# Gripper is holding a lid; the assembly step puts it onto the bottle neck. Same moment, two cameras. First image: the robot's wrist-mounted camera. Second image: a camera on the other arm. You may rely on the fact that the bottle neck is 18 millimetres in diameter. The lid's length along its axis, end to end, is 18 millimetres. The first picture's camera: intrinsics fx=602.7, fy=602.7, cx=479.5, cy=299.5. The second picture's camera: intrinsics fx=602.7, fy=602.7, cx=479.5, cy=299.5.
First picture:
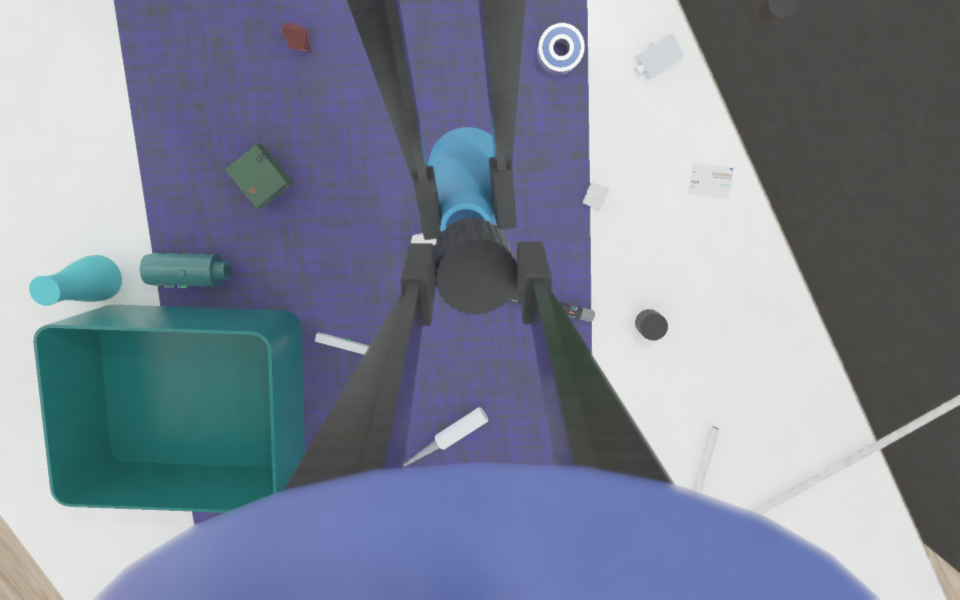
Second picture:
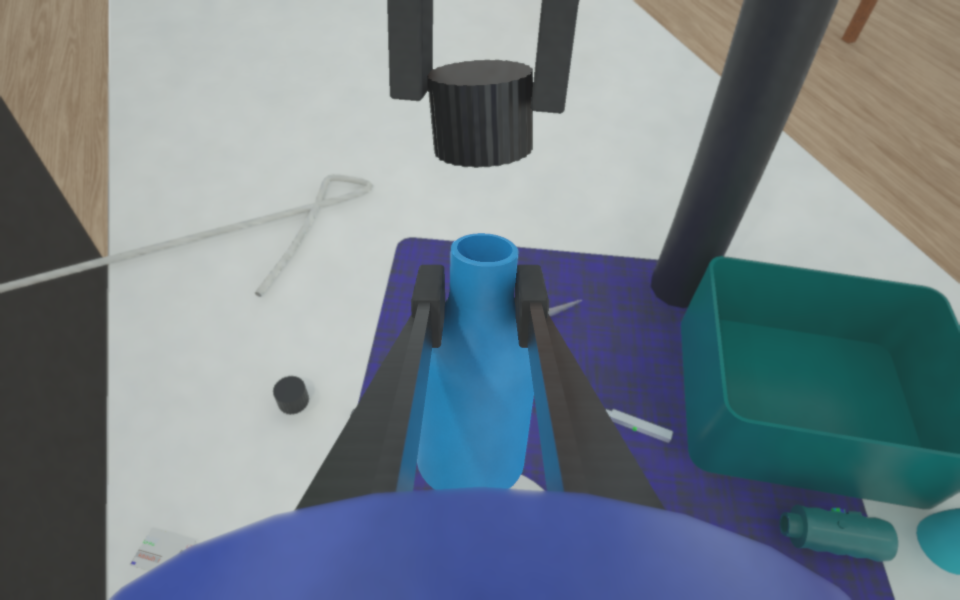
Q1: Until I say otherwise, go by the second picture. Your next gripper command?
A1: Tilt the lid's back end 6.0° right, pivoting on its leading end. Shift the lid 2 mm right and 2 mm away from the camera. Then guide it straight on.
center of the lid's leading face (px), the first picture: (471, 253)
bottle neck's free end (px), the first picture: (466, 229)
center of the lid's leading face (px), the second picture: (483, 149)
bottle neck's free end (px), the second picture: (484, 248)
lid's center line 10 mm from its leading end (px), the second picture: (481, 106)
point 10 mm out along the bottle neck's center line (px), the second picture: (487, 214)
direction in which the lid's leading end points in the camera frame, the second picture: [0.05, 0.83, 0.55]
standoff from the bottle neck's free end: 28 mm
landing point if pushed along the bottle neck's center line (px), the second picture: (477, 252)
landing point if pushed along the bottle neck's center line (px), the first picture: (471, 222)
